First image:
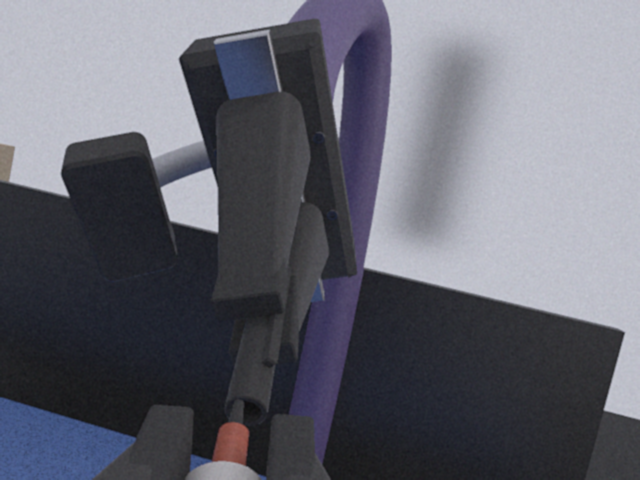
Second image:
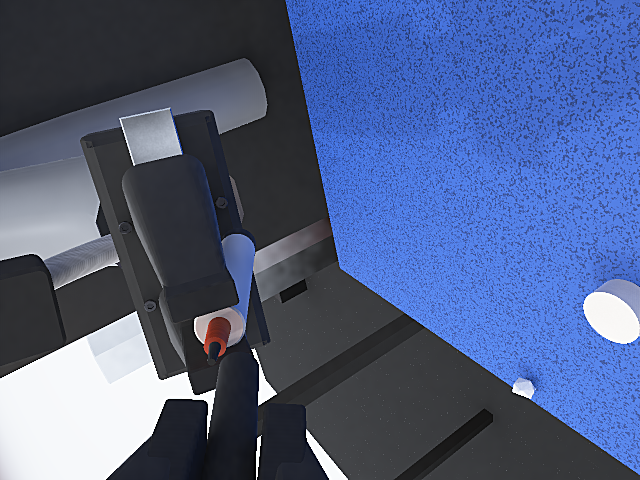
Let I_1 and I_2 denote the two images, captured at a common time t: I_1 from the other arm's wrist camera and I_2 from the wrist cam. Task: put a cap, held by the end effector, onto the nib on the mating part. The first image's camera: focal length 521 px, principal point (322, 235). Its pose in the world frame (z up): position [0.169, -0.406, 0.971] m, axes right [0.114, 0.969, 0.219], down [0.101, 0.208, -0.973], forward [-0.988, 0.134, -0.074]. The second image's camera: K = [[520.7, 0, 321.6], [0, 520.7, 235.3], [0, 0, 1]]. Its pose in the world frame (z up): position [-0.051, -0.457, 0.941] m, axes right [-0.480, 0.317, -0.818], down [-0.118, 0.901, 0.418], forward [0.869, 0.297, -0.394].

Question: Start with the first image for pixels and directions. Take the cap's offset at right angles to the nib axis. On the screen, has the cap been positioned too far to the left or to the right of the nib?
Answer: It has been positioned too far to the right.
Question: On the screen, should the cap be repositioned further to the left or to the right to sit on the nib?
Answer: It should be repositioned further to the left.
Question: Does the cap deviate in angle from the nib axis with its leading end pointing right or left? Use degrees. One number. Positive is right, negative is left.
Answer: -2
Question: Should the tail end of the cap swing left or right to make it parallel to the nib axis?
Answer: Left
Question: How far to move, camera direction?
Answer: 6.6 mm toward the camera.
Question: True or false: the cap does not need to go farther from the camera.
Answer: True
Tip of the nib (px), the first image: (238, 402)
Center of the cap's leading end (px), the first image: (245, 412)
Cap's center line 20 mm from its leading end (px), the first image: (258, 348)
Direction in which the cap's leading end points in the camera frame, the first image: [-0.03, 0.50, -0.87]
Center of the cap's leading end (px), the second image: (239, 368)
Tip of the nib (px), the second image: (211, 362)
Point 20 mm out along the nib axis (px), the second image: (199, 413)
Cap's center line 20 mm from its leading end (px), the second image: (233, 425)
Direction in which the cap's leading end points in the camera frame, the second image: [-0.09, -0.32, 0.94]
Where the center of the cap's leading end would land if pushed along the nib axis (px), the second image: (240, 360)
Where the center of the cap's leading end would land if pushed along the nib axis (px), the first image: (243, 425)
